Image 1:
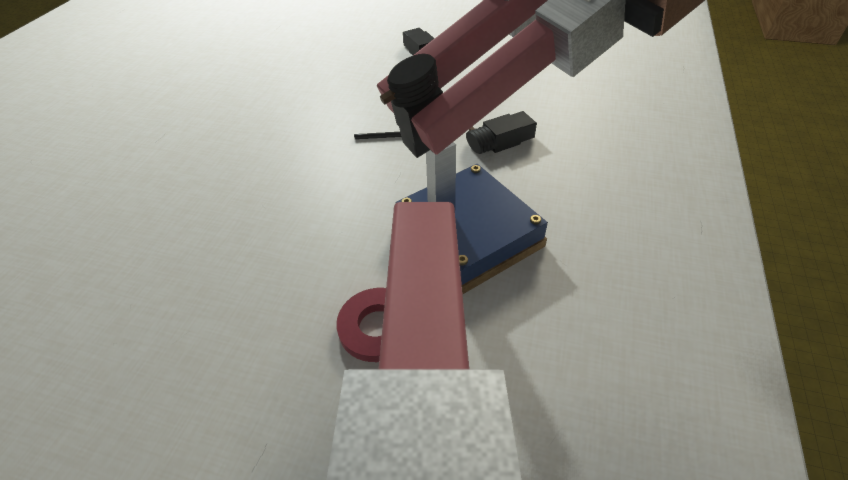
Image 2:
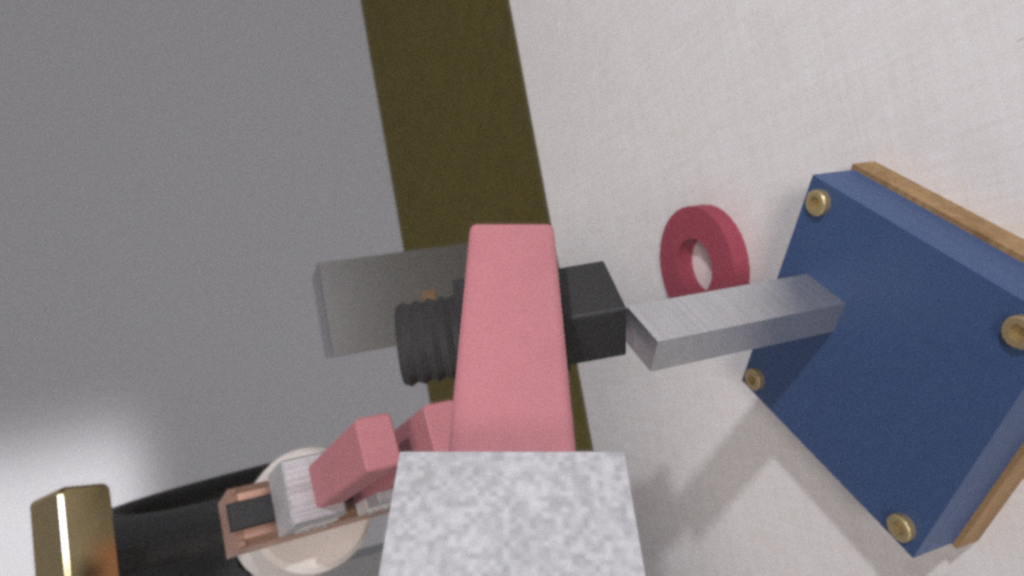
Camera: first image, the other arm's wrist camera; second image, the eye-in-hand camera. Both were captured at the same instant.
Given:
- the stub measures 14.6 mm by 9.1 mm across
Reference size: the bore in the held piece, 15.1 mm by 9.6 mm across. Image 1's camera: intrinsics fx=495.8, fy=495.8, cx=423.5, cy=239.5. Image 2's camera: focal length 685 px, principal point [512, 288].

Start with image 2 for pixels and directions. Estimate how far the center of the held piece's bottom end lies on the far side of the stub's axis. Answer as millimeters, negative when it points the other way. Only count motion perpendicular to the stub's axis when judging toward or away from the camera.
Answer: 2.5
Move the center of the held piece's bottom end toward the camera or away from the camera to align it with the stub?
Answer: Toward
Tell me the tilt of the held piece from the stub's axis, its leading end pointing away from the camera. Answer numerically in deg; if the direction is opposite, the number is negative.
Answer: -16
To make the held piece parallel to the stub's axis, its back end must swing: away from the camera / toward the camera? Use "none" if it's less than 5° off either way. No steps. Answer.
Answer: Toward
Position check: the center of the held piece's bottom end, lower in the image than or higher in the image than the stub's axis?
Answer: Higher
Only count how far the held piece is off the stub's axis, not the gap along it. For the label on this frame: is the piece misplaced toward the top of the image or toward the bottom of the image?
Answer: Top
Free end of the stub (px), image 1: [440, 145]
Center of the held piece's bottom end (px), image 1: [424, 140]
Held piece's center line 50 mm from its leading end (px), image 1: [412, 73]
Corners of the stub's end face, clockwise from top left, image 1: [425, 145], [446, 136], [456, 144], [434, 154]
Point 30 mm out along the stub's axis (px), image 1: [440, 97]
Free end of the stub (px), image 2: [638, 338]
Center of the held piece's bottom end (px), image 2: [614, 306]
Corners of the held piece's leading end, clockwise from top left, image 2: [603, 258], [626, 307], [626, 356], [604, 305]
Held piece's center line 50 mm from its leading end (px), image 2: [411, 342]
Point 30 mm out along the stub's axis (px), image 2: [524, 361]
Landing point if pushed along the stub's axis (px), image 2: [626, 304]
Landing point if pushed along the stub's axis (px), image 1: [424, 145]
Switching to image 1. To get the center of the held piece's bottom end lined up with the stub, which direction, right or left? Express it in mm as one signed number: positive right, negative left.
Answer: 9.0
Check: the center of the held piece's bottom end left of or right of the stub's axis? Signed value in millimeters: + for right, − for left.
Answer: -9.0
